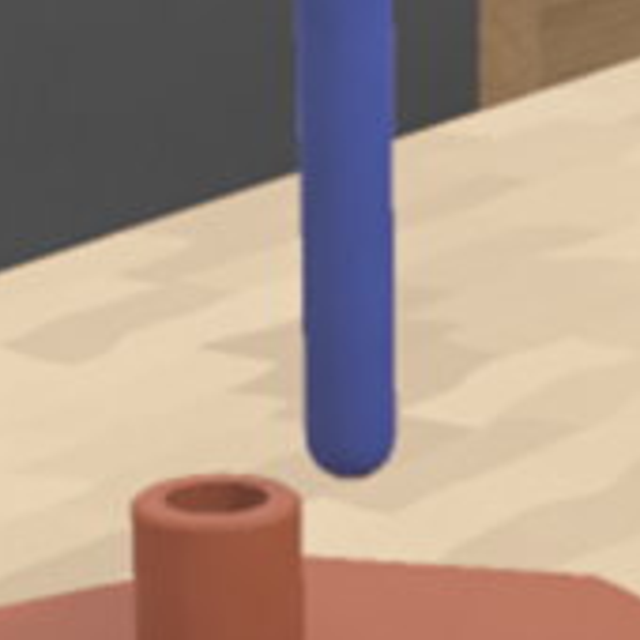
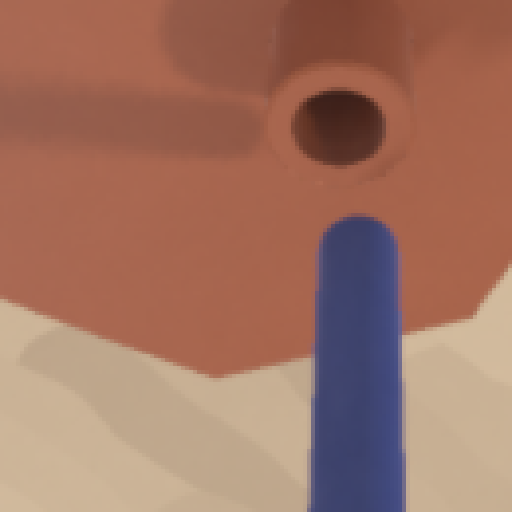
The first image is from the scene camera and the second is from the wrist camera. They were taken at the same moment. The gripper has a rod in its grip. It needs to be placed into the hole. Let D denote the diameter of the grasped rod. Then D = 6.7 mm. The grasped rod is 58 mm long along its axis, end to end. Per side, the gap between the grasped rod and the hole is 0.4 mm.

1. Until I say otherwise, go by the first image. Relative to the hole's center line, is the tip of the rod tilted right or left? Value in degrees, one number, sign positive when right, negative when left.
0

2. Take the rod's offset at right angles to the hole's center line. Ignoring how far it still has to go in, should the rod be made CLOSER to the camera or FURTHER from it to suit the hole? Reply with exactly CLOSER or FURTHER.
CLOSER

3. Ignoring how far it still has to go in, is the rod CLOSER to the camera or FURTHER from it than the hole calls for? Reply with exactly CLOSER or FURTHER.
FURTHER

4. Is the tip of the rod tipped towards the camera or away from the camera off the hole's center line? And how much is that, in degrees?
0 degrees

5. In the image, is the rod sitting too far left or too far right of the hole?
Right

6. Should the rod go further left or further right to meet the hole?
left
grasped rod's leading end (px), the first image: [351, 477]
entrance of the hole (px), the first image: [216, 497]
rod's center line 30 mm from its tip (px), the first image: [344, 67]
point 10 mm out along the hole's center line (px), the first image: [212, 362]
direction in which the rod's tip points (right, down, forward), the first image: [0.00, 0.94, 0.33]
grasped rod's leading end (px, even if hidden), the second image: [358, 230]
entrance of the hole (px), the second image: [339, 128]
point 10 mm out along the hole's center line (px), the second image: [337, 205]
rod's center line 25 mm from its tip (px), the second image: [357, 450]
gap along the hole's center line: 0.1 mm
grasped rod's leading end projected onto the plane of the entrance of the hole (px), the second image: [358, 229]
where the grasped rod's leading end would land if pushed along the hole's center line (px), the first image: [351, 479]
